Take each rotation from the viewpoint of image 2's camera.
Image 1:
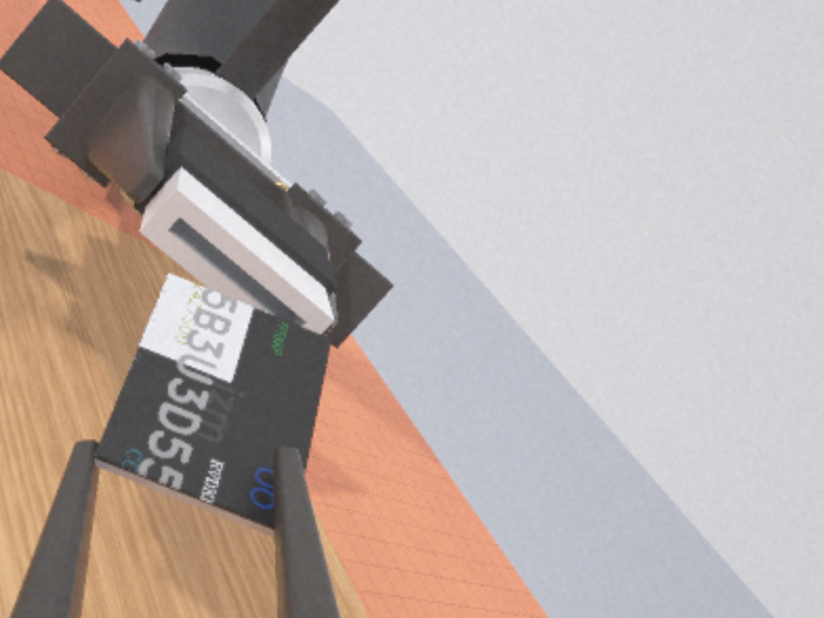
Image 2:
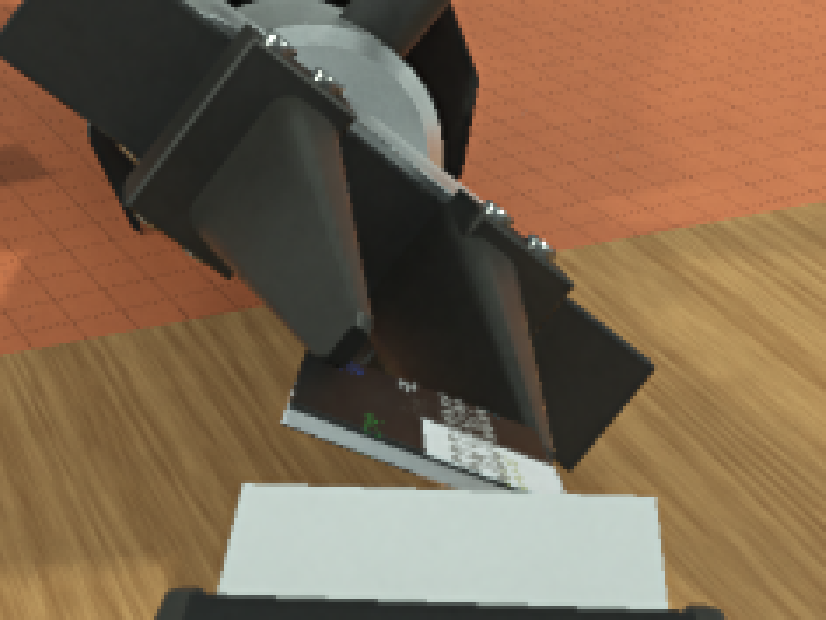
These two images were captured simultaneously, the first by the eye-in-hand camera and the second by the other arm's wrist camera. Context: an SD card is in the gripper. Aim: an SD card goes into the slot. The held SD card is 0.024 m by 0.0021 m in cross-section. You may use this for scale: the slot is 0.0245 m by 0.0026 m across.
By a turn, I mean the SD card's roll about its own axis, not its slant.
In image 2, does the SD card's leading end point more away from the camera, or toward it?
toward
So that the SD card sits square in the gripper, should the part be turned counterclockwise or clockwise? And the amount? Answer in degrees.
17° clockwise
